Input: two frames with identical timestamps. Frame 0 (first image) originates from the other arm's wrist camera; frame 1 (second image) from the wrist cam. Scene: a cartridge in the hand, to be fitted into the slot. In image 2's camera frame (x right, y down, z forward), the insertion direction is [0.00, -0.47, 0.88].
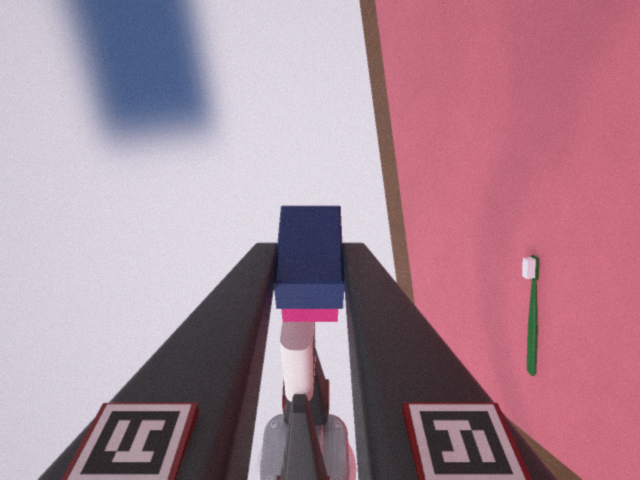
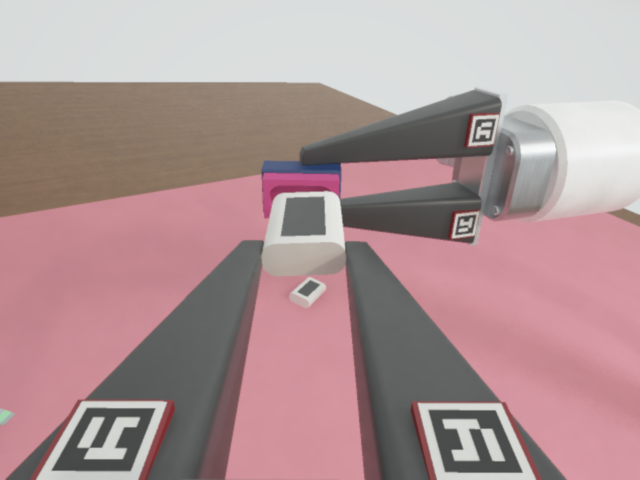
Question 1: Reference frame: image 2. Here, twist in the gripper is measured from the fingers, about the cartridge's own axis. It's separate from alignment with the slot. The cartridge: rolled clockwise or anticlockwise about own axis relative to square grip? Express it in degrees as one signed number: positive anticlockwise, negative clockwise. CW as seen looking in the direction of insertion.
3

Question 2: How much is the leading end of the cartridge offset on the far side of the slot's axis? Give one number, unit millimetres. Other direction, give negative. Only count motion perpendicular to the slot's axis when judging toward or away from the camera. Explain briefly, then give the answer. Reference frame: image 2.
Image 2: tip at (306, 206), slot at (300, 199)
Image 1: tip at (298, 319), slot at (310, 283)
Let g be the gap along the axis, d the offset away from image 2's camera, and s the offset to the right in image 2
s ≈ 2.7 mm
In image 2 it looks 2.6 mm out along the axis: 0.39 g + 0.92 d - 0.01 s = 2.6
In image 1 it looks 15.0 mm out along the axis: 0.64 g - 0.02 d + 0.77 s = 15.0
Solving: g = 20.0 mm, d = -5.6 mm
=> -5.6

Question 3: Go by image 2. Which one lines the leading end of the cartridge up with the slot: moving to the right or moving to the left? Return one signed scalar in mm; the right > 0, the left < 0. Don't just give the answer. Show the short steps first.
Tip at (306, 206), slot at (300, 199)
Gap along the axis ≈ 20.0 mm
Pushed straight in, it lands at (307, 189)
Its miss has a component of 5.8 px to the right
Scale that way ≈ 2.11 px/mm
Offset = 5.8 / 2.11 = 2.7 mm
=> -2.7

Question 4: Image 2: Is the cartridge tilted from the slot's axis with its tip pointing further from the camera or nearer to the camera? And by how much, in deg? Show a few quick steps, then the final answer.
If it were straight, the cartridge would be seen about 24° from end-on
It's seen about 24° from end-on
Its back end leans 24 - 24 = 0°
=> 0°
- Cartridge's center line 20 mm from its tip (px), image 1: (299, 346)
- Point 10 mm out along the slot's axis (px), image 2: (300, 208)
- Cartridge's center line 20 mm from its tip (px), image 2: (305, 226)
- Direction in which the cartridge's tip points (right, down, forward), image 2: [-0.01, -0.47, 0.88]
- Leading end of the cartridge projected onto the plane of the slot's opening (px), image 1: (296, 289)
